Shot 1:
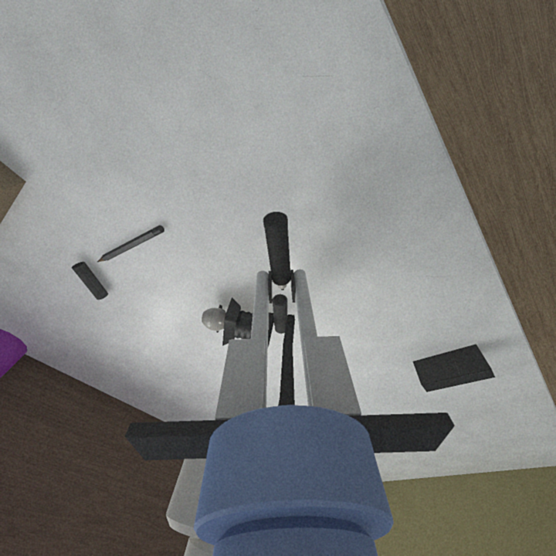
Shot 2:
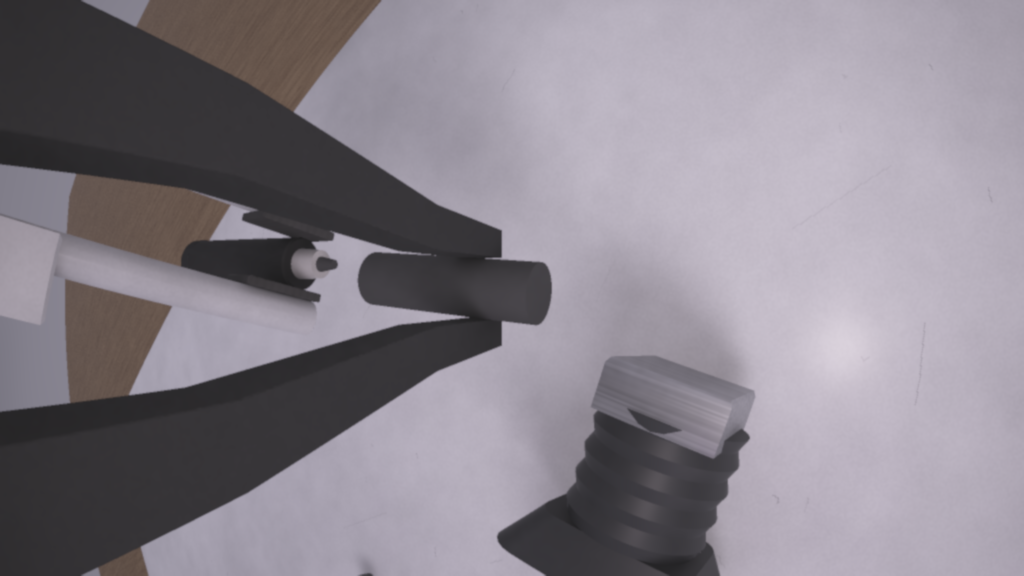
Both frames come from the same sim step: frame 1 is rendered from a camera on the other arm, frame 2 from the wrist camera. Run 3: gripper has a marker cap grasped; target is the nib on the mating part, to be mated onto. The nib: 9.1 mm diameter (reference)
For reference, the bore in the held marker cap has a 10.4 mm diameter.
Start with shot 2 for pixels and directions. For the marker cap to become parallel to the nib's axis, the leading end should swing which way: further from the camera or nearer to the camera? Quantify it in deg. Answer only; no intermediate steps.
2° nearer
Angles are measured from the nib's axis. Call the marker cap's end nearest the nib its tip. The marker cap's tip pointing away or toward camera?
away
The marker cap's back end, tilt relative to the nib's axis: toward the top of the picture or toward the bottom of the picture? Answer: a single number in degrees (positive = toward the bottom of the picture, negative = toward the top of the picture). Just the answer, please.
2
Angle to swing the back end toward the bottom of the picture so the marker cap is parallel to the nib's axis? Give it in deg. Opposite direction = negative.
-2
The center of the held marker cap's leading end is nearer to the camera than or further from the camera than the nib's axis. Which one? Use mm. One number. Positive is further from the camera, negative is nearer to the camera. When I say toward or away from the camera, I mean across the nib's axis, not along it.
0
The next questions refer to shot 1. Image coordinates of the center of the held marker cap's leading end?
(279, 299)
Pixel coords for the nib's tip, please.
(282, 289)
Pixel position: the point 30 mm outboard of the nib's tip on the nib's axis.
(284, 309)
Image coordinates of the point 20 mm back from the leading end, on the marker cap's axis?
(280, 312)
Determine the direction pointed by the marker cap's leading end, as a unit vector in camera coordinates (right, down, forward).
[-0.04, -0.68, -0.73]
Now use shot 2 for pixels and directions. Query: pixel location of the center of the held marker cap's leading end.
(374, 278)
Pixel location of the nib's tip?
(334, 264)
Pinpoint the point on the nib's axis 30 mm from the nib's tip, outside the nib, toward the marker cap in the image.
(421, 266)
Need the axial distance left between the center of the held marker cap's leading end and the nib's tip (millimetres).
15
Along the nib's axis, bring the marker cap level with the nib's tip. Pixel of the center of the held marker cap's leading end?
(333, 276)
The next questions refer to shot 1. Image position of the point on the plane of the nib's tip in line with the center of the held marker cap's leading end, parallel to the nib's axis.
(278, 289)
